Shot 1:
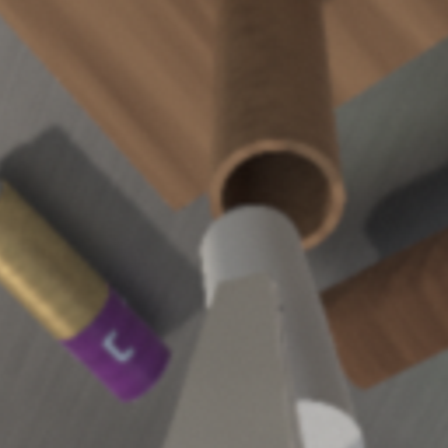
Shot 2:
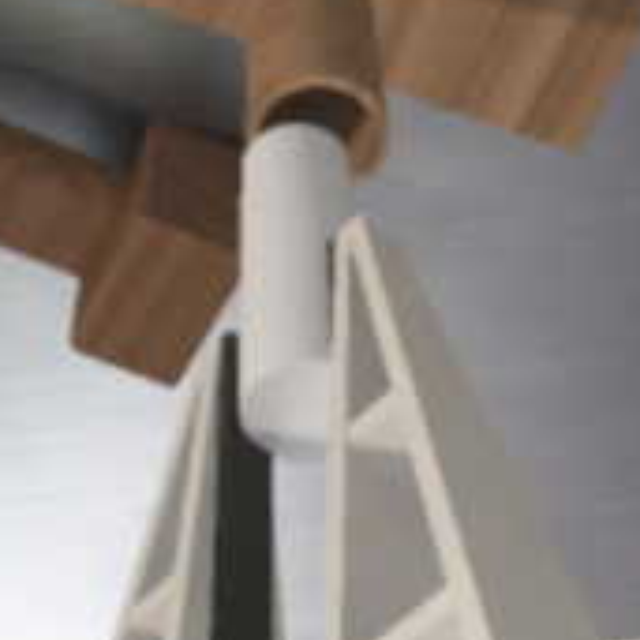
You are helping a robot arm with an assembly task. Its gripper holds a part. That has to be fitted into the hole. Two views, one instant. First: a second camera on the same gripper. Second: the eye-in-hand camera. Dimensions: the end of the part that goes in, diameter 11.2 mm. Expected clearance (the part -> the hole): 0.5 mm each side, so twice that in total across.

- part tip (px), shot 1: (250, 247)
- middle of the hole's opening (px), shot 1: (276, 198)
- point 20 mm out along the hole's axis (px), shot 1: (280, 311)
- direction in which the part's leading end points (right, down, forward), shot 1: [-0.12, -0.42, 0.90]
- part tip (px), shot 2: (295, 165)
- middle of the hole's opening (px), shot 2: (317, 138)
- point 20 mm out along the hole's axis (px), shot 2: (324, 259)
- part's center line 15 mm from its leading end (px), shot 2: (303, 278)
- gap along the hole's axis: 7.8 mm
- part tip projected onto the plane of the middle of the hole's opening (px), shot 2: (294, 122)
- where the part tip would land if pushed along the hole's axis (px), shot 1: (250, 206)
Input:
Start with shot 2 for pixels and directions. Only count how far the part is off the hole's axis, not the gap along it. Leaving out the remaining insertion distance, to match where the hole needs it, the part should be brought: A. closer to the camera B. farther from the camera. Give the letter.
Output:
B
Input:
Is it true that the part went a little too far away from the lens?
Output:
No
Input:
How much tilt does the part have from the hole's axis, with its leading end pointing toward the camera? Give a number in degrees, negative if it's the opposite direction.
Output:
7.2
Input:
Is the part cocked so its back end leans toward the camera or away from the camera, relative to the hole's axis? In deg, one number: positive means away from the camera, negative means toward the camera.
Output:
7.2
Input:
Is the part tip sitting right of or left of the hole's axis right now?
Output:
left
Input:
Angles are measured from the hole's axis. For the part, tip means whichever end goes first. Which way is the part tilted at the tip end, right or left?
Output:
Left
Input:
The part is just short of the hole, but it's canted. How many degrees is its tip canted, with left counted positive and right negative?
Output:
+1.6°
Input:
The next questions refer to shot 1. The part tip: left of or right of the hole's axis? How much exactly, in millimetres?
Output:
2.9 mm left
